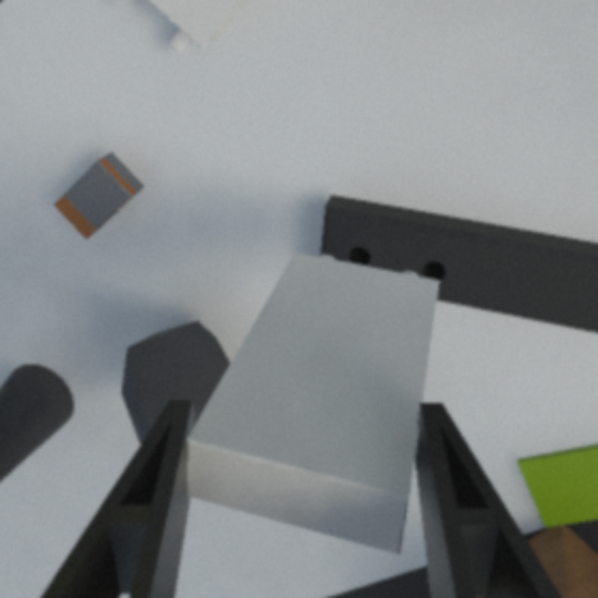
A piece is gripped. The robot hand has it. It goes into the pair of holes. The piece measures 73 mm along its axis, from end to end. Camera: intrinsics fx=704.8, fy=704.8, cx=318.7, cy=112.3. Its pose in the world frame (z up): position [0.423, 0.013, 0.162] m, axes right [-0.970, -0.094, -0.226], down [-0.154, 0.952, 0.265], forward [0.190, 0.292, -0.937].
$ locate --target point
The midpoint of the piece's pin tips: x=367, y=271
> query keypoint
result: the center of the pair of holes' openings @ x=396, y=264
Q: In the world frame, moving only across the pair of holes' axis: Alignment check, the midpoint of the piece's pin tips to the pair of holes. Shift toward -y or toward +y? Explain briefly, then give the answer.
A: Move to the right ≈ 6.6 mm, along [-0.99, 0.14, 0.00]
Move further from the camera ≈ 6.9 mm, along [0.14, 0.99, 0.00]
y: 6.6 × 0.14 + 6.9 × 0.99 = 7.8 mm
Final answer: +y
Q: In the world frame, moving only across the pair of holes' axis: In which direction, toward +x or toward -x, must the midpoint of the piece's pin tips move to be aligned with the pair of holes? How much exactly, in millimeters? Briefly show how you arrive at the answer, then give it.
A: Move to the right ≈ 6.6 mm, along [-0.99, 0.14, 0.00]
Move further from the camera ≈ 6.9 mm, along [0.14, 0.99, 0.00]
x: 6.6 × -0.99 + 6.9 × 0.14 = -5.6 mm
Final answer: -x, 5.6 mm
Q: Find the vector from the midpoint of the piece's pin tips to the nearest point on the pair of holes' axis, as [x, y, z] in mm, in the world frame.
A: [-5.6, 7.8, 0.0]
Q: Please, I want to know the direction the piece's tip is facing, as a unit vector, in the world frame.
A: [0.00, 0.00, -1.00]
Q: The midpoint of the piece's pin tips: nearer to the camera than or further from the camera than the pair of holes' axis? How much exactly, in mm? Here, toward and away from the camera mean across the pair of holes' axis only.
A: Nearer, 6.9 mm
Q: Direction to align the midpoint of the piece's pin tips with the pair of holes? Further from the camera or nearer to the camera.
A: Further
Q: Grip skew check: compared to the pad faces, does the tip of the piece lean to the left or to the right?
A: Right
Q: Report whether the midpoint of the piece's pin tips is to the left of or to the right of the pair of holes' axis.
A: Left
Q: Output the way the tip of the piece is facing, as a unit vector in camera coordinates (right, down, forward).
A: [0.23, -0.27, 0.94]
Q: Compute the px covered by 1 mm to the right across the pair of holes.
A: 3.6
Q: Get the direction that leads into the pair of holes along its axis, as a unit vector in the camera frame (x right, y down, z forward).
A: [0.23, -0.27, 0.94]
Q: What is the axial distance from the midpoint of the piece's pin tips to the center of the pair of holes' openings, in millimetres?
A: 21.3 mm
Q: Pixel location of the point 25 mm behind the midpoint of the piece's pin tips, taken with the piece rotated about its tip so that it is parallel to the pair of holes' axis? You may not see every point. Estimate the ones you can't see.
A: x=349, y=326
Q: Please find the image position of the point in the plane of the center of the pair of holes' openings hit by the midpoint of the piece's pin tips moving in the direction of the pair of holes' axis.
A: x=380, y=235
